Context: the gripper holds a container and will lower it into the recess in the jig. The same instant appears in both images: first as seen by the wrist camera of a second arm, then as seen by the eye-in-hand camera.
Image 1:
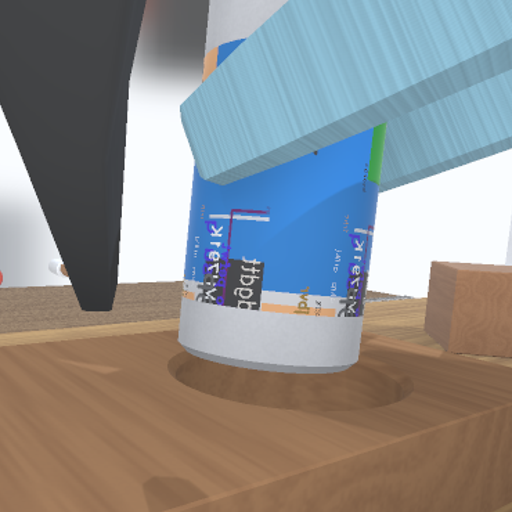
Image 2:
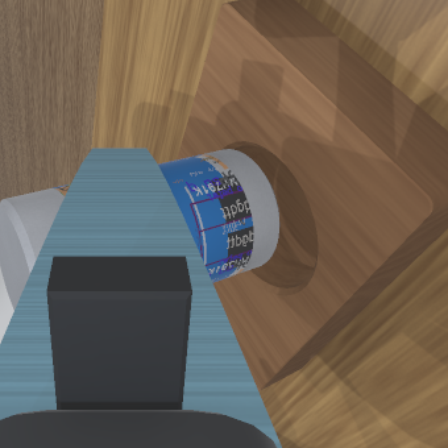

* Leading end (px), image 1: (266, 355)
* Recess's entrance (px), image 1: (288, 369)
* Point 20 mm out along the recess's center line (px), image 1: (294, 286)
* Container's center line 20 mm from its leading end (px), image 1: (274, 274)
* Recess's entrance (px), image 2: (256, 219)
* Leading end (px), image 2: (240, 207)
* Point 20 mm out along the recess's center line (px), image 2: (210, 237)
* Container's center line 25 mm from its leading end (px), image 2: (183, 224)
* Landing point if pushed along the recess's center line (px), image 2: (244, 206)
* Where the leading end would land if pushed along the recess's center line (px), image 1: (265, 362)
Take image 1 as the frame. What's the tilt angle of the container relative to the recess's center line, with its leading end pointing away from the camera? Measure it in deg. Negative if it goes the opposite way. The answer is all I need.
-5
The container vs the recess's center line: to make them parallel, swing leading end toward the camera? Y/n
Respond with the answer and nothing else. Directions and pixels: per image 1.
No
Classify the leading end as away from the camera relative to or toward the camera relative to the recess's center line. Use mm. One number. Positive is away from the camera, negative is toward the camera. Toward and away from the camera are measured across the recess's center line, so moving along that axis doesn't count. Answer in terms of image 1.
+4.6
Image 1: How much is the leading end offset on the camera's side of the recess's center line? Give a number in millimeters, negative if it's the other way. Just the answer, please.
-4.6
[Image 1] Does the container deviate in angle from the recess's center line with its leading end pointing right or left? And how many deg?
Left, 2 deg
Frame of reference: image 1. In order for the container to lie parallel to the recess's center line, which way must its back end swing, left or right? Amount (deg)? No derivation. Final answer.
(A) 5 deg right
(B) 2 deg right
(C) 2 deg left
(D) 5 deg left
C
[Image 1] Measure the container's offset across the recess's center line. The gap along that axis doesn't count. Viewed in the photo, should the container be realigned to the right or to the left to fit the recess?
Right
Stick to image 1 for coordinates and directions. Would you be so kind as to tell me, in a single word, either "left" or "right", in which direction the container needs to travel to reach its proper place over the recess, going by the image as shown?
right
